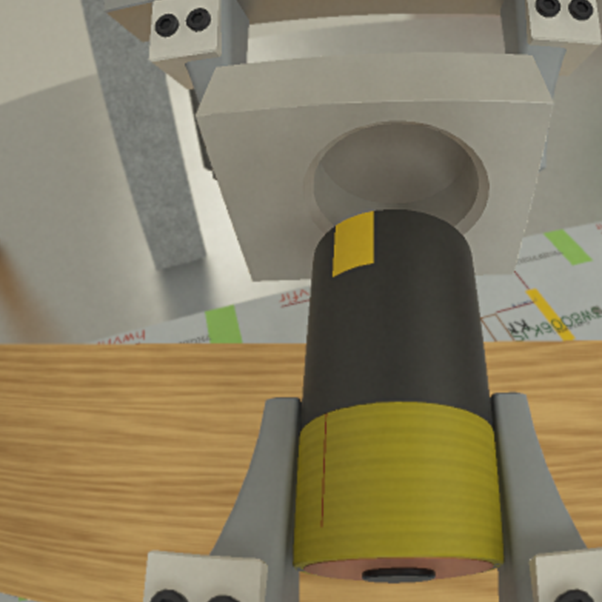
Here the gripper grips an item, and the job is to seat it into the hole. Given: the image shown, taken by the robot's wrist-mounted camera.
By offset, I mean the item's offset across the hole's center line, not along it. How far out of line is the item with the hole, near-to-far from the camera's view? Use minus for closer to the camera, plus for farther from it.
+8.3 mm
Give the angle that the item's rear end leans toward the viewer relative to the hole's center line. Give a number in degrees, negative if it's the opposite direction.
0
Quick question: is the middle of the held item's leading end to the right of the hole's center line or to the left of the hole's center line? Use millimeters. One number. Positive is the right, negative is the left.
-1.2
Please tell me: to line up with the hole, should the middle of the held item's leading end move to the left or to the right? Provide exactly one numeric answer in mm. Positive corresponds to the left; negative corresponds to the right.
-1.2
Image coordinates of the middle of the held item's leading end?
(392, 264)
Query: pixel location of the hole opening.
(396, 196)
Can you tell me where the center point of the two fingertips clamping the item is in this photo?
(396, 402)
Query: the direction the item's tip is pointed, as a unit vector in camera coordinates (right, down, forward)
[0.00, -0.85, 0.53]
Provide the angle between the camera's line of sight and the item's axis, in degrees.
51
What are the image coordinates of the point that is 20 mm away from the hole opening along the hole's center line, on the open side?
(399, 270)
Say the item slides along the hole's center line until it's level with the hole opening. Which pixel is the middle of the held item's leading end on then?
(391, 223)
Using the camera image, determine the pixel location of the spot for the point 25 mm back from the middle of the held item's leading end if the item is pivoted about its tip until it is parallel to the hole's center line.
(395, 370)
